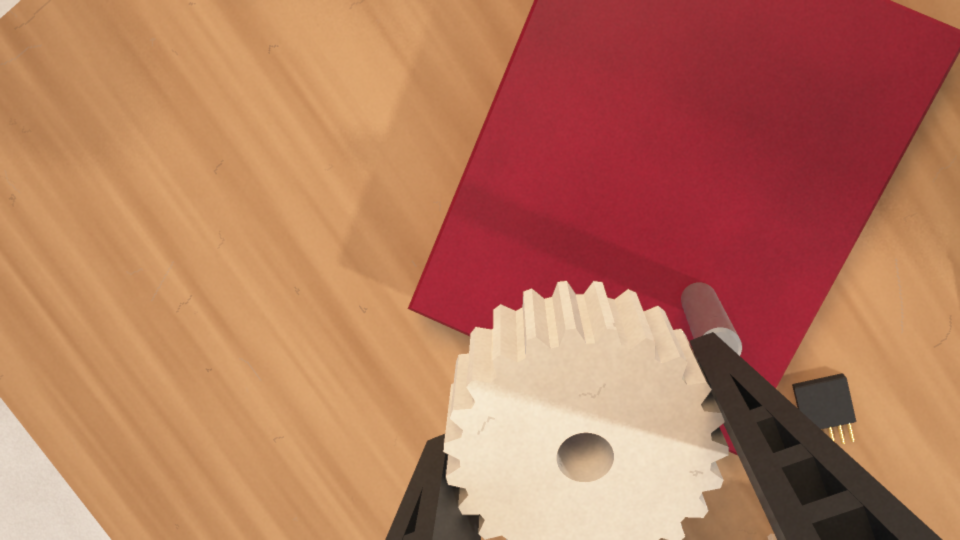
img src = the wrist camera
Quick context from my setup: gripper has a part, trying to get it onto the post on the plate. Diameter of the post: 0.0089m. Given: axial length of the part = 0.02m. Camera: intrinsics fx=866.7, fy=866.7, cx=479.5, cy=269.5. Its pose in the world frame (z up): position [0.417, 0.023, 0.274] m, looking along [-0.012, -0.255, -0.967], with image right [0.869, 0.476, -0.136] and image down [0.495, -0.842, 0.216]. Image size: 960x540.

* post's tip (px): (720, 349)
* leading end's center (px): (575, 397)
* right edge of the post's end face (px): (738, 346)
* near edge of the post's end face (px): (717, 332)
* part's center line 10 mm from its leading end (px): (579, 425)
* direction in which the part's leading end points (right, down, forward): [0.02, -0.35, 0.94]
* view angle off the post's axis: 19 deg
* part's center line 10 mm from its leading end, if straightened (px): (573, 418)
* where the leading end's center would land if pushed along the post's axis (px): (579, 347)
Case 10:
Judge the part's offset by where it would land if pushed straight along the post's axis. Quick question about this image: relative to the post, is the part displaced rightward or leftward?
It's displaced leftward.
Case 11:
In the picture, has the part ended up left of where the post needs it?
Yes
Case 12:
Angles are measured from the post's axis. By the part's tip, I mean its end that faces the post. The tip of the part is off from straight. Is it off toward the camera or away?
toward
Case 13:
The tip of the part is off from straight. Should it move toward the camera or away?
away
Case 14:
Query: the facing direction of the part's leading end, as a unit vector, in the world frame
[-0.16, 0.06, -0.98]
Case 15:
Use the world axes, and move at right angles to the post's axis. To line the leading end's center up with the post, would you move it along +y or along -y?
+y
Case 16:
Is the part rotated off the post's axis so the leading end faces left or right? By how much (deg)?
5 deg left
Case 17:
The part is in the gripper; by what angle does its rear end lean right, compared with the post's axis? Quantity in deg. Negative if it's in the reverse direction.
5
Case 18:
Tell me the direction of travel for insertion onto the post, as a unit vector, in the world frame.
[0.00, 0.00, -1.00]
